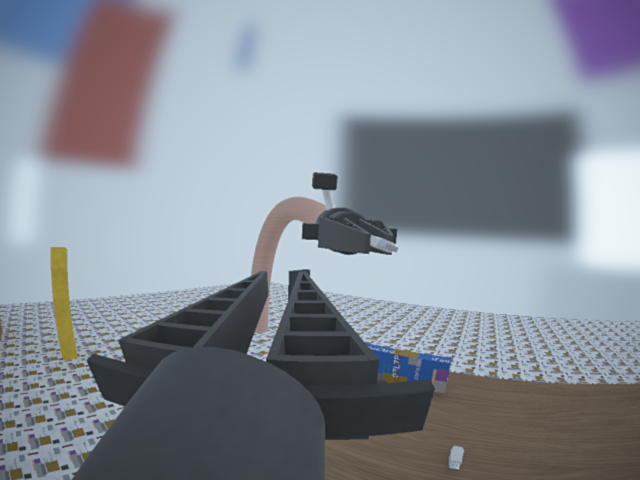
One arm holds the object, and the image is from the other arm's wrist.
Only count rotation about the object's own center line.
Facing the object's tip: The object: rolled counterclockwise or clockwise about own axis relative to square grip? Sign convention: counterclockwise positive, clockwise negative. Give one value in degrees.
-19
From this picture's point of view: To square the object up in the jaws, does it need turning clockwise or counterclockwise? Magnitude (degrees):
counterclockwise, 19 deg
